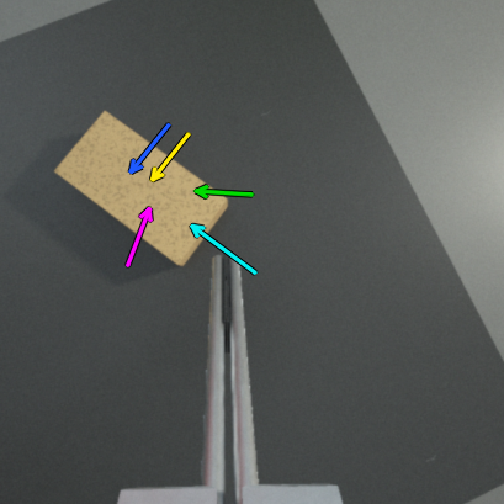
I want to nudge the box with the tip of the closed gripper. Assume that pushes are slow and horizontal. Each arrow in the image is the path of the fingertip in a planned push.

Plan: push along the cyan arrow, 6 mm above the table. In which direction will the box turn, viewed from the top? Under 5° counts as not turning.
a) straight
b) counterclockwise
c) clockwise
a
